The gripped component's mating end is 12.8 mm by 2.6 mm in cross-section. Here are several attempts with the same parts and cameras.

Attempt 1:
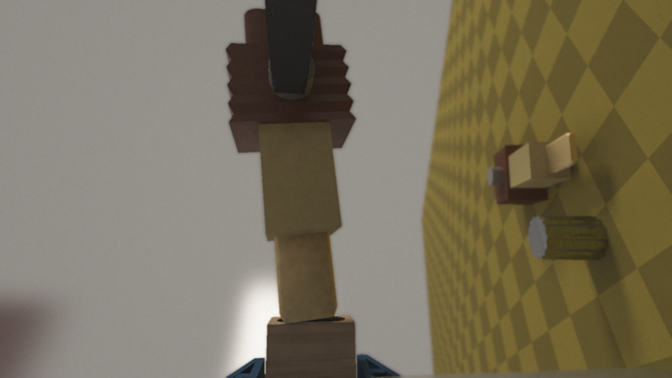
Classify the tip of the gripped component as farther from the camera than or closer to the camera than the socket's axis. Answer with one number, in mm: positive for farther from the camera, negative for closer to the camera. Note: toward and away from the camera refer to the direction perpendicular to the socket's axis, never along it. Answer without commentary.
-4
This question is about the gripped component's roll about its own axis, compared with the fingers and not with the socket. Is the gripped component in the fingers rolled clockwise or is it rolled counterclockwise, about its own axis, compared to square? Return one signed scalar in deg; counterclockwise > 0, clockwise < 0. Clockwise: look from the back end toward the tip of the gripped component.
3
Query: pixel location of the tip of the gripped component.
(309, 319)
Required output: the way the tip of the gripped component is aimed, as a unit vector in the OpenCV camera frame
[0.12, 0.96, -0.24]

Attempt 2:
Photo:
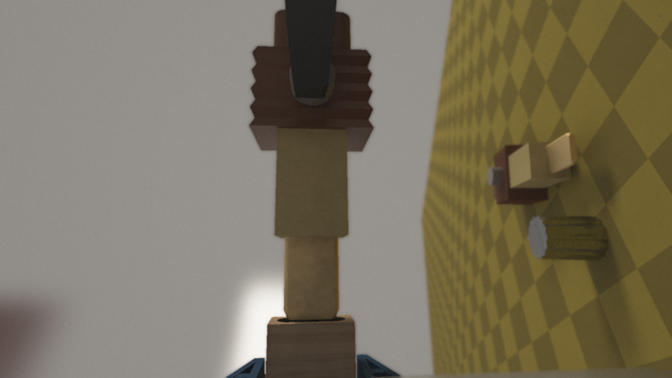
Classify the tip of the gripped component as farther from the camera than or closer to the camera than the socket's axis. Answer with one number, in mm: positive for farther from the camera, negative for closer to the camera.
0
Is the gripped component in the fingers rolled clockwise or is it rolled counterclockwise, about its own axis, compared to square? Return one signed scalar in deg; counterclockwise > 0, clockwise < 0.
0
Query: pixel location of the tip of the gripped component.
(311, 318)
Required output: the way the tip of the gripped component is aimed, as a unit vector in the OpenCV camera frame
[0.01, 0.98, -0.19]

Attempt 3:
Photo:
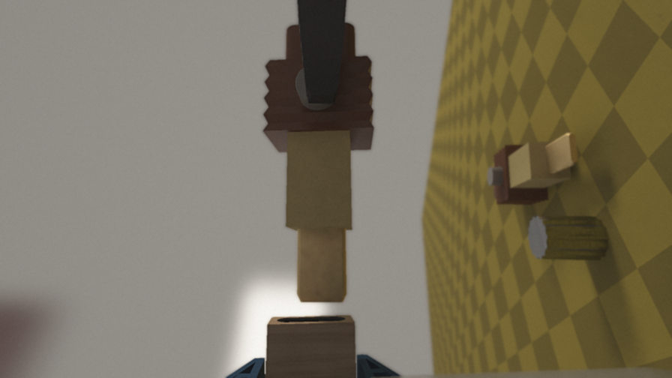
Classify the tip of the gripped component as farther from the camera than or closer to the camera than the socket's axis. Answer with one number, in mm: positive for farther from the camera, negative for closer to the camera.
8
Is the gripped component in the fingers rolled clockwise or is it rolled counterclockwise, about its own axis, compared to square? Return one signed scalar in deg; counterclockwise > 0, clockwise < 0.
-8
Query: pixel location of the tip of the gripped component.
(321, 302)
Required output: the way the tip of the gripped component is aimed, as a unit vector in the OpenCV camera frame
[0.01, 0.98, -0.19]

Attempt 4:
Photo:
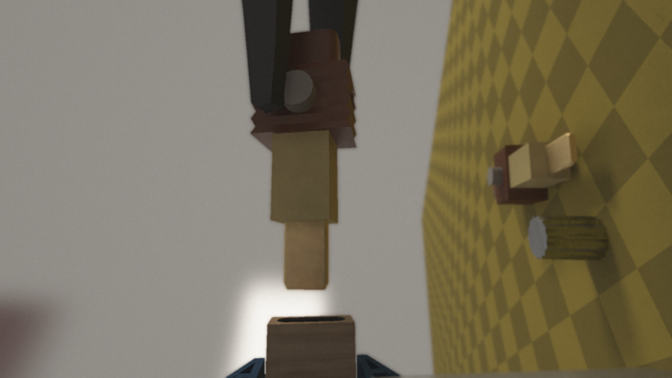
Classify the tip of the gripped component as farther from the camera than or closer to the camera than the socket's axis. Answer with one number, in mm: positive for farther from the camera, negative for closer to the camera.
15
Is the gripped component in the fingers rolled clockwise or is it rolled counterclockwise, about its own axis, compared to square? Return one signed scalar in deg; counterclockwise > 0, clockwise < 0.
22
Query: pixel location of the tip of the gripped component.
(305, 289)
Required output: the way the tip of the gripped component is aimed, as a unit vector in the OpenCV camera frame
[0.01, 0.98, -0.19]

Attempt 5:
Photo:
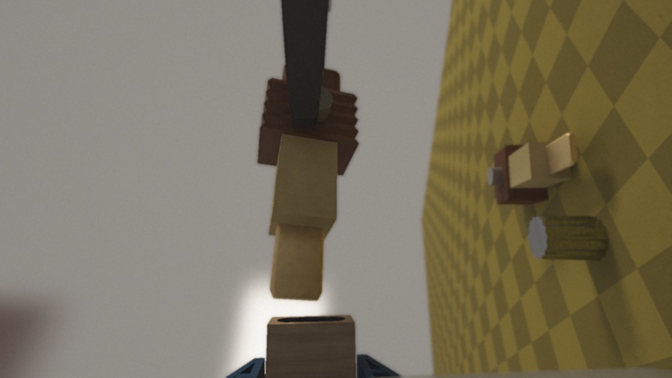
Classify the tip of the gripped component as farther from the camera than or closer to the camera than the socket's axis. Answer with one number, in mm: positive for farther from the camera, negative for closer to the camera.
3
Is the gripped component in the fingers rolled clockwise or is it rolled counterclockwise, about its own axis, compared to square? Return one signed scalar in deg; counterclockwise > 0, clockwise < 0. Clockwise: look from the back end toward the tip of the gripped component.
10
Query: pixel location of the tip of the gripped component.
(295, 299)
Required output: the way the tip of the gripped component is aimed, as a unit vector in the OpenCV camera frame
[-0.01, 0.87, -0.50]
